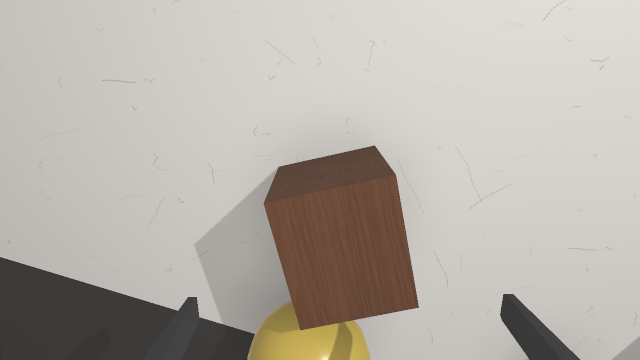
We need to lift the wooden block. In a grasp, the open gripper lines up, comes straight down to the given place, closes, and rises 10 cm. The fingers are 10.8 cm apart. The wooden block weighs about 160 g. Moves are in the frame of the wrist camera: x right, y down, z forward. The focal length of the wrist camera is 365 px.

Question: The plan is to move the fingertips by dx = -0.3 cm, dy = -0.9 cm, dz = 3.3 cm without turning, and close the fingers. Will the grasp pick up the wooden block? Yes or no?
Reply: No

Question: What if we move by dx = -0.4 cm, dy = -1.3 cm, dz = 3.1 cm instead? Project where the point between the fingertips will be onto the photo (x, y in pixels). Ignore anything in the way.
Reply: (335, 252)

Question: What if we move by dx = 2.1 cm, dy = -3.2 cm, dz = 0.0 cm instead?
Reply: (408, 216)

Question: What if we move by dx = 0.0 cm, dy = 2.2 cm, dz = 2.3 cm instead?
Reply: (345, 340)

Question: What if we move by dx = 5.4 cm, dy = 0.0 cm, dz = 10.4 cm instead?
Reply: (420, 249)

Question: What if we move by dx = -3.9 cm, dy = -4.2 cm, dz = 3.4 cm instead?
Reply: (256, 185)

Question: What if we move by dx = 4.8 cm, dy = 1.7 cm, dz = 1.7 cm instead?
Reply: (466, 334)
